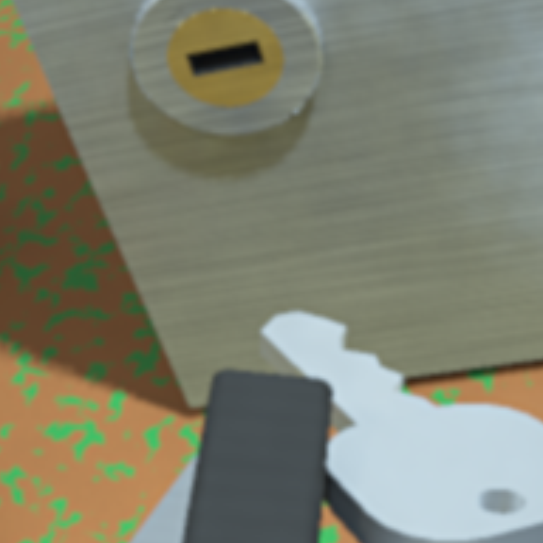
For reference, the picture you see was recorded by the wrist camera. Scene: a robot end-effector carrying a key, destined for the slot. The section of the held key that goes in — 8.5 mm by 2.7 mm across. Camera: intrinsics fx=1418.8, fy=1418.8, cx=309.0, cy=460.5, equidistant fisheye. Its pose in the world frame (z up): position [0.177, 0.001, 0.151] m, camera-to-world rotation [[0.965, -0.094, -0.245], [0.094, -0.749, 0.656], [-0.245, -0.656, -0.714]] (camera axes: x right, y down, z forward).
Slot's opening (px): (225, 58)
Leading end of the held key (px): (287, 325)
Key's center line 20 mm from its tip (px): (371, 403)
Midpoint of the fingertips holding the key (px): (459, 481)
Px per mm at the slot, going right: 8.1
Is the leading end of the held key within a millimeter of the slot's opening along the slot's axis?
No
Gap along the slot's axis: 40.4 mm
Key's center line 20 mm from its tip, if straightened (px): (274, 467)
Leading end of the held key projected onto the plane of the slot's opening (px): (307, 110)
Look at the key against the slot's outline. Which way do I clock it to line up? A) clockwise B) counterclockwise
B
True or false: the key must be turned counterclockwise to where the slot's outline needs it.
True
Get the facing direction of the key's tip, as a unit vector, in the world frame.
[-0.55, 0.82, -0.18]
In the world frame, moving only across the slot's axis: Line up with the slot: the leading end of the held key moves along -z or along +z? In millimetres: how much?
9.8 mm +z
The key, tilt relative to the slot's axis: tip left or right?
Left
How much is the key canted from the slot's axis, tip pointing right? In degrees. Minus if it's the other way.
-24
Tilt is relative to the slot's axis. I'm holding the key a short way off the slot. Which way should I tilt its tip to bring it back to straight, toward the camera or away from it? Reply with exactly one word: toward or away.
toward
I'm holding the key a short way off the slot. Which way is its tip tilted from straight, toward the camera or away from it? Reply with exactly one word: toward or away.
away
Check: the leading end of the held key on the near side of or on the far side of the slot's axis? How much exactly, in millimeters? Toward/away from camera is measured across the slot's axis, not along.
6.1 mm to the far side
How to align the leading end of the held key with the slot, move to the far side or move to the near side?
Near side
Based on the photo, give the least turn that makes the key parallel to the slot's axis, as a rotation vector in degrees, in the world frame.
[11, 0, -31]
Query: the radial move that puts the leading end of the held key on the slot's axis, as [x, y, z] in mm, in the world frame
[-8.0, -0.4, 9.8]
